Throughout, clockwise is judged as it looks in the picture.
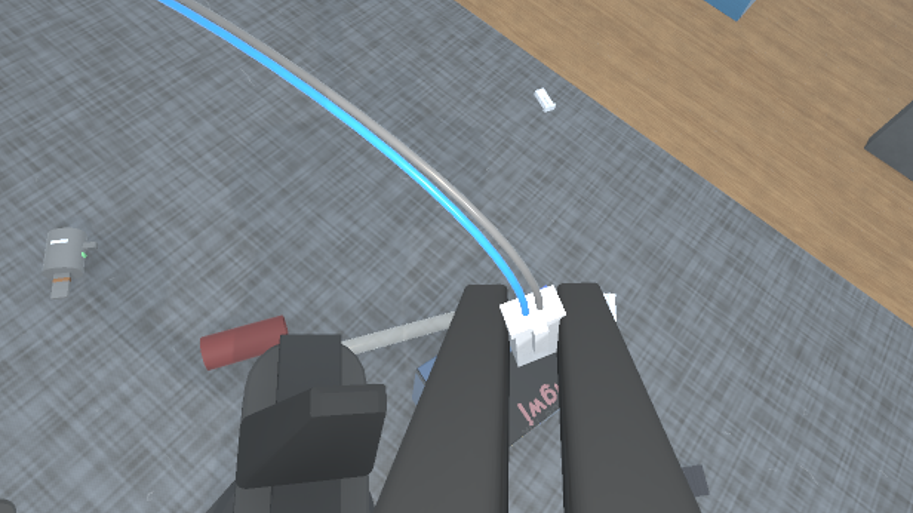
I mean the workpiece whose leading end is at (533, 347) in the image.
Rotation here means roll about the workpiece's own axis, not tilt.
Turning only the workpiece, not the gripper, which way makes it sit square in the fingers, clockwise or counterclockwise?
clockwise
